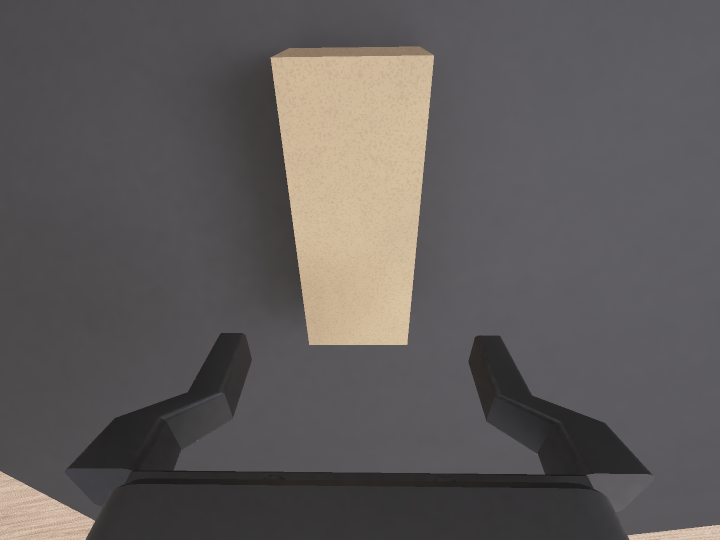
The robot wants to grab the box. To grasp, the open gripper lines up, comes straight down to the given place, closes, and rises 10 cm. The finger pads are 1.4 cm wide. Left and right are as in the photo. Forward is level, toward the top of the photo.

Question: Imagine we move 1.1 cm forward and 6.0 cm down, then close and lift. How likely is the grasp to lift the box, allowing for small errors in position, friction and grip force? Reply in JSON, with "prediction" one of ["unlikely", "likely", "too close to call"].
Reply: {"prediction": "likely"}

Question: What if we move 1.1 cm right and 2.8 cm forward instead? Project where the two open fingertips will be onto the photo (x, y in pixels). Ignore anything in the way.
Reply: (268, 282) and (525, 284)

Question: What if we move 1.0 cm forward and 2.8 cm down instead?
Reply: (263, 276) and (458, 277)

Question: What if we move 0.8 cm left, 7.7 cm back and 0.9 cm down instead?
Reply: (265, 443) and (421, 445)

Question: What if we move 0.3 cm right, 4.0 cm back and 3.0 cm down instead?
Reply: (286, 358) and (446, 360)

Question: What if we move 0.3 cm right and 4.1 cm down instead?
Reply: (280, 276) and (455, 277)

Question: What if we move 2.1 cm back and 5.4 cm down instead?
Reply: (284, 293) and (437, 294)

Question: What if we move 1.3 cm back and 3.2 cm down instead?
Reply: (273, 312) and (447, 314)

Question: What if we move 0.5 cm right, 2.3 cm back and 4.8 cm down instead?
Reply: (294, 305) and (449, 306)
